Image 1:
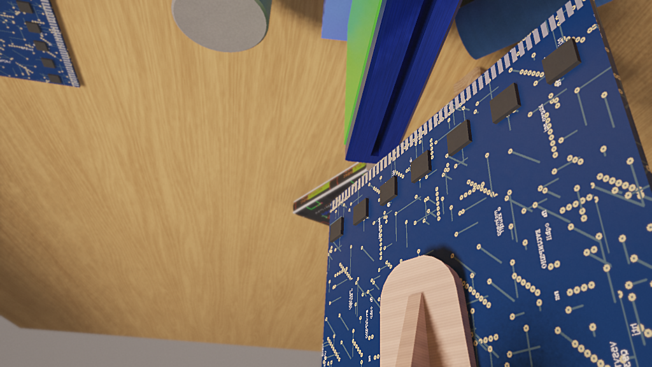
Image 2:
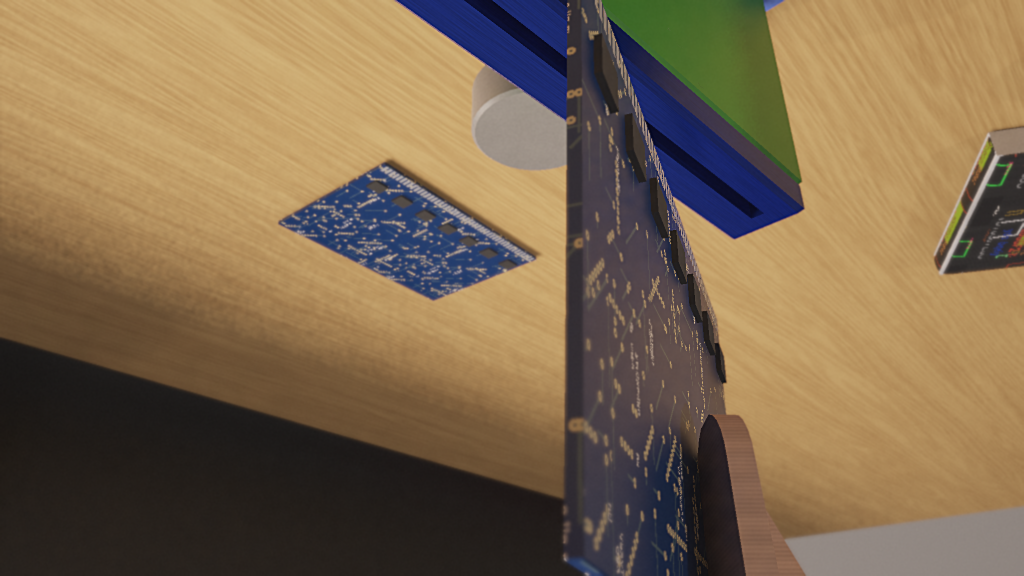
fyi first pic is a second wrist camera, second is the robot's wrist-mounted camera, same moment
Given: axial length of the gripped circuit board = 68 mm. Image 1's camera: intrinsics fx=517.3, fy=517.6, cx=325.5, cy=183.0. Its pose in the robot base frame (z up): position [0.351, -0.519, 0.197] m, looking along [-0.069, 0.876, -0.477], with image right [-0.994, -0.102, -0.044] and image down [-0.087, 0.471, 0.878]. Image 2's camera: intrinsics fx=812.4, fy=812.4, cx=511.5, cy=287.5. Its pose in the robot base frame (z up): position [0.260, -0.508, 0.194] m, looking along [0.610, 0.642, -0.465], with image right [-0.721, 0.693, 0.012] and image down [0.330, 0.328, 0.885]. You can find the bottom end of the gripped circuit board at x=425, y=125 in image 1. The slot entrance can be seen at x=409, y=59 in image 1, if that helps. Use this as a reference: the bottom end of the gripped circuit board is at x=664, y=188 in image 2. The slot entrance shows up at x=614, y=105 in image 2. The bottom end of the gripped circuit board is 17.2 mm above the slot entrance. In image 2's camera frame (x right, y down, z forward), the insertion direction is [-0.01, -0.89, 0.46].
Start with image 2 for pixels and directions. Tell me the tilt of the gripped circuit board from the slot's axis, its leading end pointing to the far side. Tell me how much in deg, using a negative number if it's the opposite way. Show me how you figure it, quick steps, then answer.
If it were straight, the gripped circuit board would be seen about 56° from end-on
It's seen about 54° from end-on
Its tail end leans 56 - 54 = 2° to the near side, so its leading end points to the far side
Answer: 2
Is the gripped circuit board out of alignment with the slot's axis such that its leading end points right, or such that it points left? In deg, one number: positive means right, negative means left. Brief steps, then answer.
Leading end at x=664, y=188
50 mm back along its center line: x=684, y=493
If it were straight, that would be at x=701, y=495
The difference has a component of 16.4 px left
At about 7.62 px/mm, that's 16.4 / 7.62 = 2.2 mm
Its tail end leans asin(2.2 / 50) = 3° that way, so its leading end points right
Answer: 3
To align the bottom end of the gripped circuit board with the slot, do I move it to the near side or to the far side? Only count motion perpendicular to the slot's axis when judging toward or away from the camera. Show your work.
Image 2: leading end at x=664, y=188, slot at x=614, y=105
Image 1: leading end at x=425, y=125, slot at x=409, y=59
Let g be the gap along the axis, d the offset away from image 2's camera, and s the offset to the right in image 2
s ≈ 6.9 mm
In image 2 it looks 14.1 mm out along the axis: 0.77 g + 0.64 d - 0.02 s = 14.1
In image 1 it looks 3.3 mm across the axis (right is positive): -0.74 d + 0.67 s = 3.3
Solving: g = 17.0 mm, d = 1.8 mm
Answer: Near side
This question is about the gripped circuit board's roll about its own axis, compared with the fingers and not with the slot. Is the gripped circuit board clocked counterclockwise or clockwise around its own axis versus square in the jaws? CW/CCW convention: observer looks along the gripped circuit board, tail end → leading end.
Counterclockwise
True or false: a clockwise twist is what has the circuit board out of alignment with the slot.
True
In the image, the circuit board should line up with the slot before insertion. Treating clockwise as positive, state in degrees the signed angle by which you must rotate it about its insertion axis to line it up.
-23°
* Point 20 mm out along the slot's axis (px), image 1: x=411, y=120
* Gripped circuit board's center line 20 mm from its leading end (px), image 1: x=428, y=191
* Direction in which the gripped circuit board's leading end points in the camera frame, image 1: [0.05, -0.85, 0.53]
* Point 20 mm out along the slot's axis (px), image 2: x=622, y=202
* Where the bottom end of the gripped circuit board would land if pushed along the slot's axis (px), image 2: x=654, y=106
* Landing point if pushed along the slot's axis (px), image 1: x=422, y=73
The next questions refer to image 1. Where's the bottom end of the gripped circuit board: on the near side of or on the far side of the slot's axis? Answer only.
Far side
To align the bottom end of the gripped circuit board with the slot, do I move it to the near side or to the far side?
Near side
